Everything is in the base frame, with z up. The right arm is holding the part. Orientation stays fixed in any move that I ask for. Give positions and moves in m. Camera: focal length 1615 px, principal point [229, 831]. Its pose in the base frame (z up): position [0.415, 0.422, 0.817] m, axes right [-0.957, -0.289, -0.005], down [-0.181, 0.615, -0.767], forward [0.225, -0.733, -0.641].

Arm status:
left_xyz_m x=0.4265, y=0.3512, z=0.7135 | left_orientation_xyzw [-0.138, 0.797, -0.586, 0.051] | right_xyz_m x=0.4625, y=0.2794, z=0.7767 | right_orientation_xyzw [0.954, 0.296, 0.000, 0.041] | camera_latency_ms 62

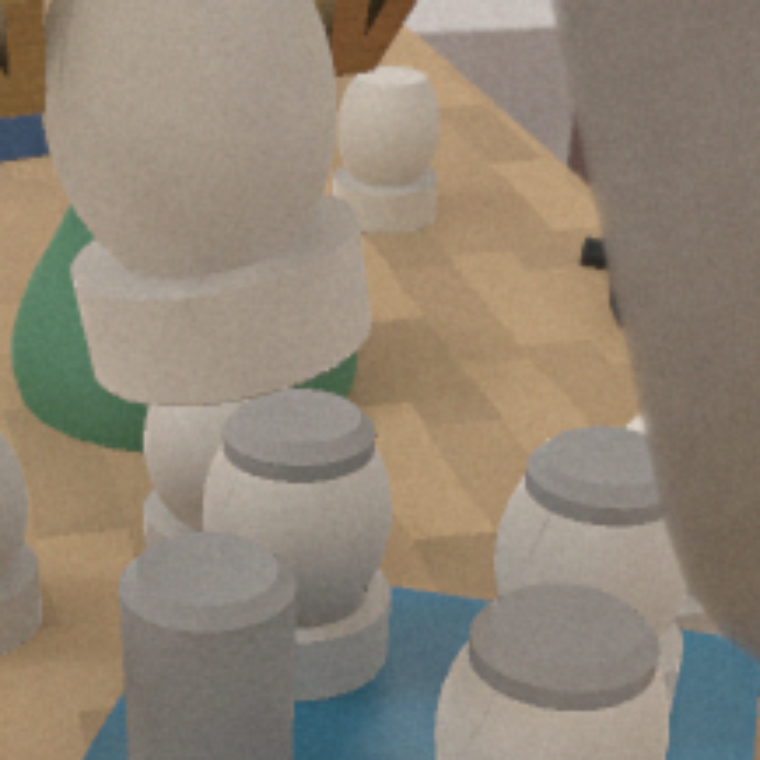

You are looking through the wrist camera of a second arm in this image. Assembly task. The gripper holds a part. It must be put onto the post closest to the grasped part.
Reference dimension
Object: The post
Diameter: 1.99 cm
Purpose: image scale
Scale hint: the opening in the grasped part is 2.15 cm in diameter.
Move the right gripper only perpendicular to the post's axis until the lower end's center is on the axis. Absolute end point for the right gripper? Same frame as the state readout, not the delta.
x=0.4680, y=0.2711, z=0.7767
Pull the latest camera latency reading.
62 ms
